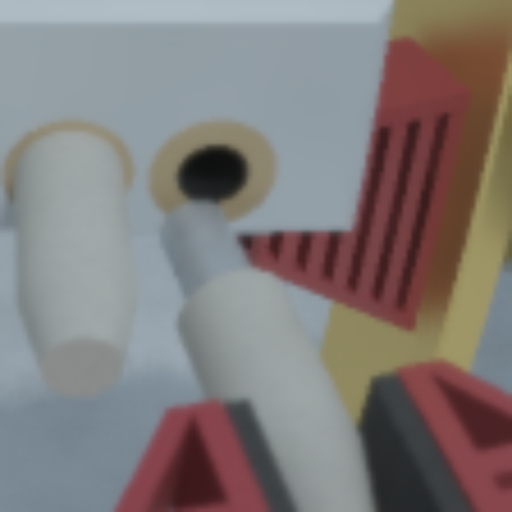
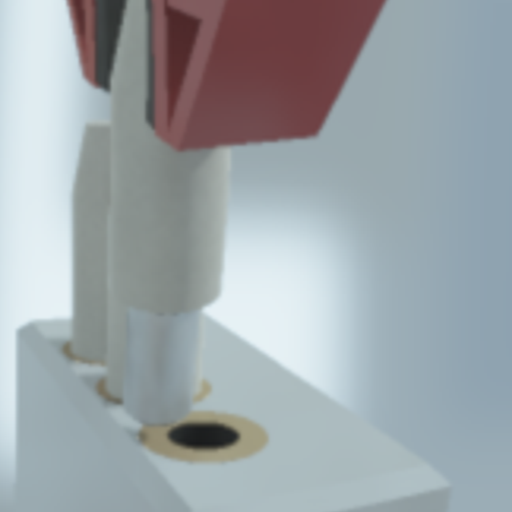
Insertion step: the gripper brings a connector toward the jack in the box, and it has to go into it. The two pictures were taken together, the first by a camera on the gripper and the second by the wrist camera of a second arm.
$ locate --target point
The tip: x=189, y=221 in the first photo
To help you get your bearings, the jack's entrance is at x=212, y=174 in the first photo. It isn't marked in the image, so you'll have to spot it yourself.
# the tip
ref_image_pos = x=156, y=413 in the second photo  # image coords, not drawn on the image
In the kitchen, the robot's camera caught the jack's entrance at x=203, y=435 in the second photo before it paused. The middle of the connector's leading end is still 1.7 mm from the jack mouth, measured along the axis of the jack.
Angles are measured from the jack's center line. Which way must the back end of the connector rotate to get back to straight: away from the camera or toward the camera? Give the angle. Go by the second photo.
Away from the camera, 11°
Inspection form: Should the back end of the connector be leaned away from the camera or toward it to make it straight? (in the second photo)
The back end should be leaned 11° away from the camera.
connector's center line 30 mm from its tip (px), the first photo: x=318, y=504
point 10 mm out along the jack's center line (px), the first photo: x=230, y=252
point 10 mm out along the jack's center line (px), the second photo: x=209, y=313
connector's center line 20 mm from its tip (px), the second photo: x=170, y=171
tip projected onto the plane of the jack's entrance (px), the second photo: x=155, y=433
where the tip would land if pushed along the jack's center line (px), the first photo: x=187, y=209
